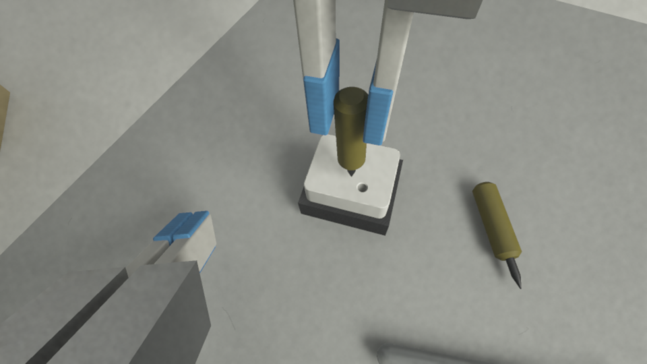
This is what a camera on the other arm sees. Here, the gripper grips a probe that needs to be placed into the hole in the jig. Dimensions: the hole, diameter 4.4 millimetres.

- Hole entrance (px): x=362, y=187
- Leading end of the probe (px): x=351, y=176
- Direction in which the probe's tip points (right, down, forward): [0.07, 0.46, 0.88]
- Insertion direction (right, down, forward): [0.04, 0.46, 0.89]
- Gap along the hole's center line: 2 mm
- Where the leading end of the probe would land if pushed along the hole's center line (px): x=351, y=178
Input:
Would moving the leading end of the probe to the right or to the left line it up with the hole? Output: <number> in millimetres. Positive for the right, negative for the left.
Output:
5
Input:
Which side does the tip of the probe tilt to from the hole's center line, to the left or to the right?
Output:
Right
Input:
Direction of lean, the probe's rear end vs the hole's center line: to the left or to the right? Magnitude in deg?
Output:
2° left
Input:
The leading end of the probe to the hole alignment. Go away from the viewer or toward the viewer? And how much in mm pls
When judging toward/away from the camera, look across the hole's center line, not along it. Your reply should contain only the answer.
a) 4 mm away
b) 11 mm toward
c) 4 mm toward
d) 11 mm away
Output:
c
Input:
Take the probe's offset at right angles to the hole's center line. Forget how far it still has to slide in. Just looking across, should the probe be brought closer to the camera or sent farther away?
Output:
closer
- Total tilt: 2°
